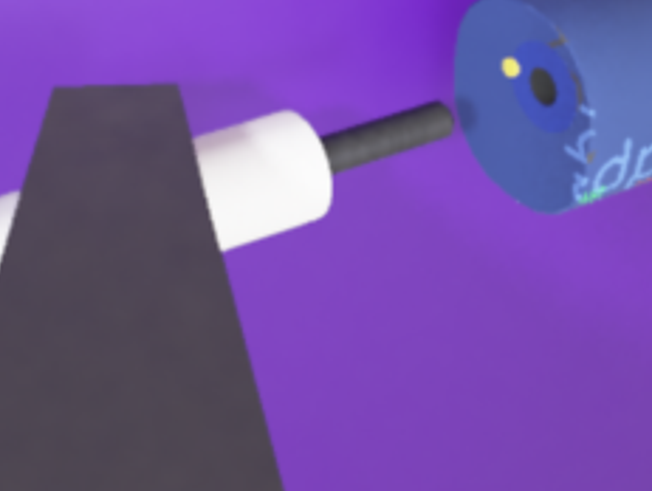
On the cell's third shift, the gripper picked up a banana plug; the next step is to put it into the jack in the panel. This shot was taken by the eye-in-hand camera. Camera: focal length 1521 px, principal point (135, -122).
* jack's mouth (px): (543, 86)
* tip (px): (445, 117)
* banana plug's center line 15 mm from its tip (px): (324, 156)
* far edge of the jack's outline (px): (531, 90)
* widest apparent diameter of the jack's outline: 41 px
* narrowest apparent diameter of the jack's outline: 25 px
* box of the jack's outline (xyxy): [529, 66, 557, 106]
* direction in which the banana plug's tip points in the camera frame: [0.89, -0.19, 0.42]
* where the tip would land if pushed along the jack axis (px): (542, 86)
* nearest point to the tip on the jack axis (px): (445, 117)
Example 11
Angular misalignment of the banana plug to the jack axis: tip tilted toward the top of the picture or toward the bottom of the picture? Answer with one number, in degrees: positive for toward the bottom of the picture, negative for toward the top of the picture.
0
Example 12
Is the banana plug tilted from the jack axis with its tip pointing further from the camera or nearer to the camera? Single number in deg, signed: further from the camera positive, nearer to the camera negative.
0
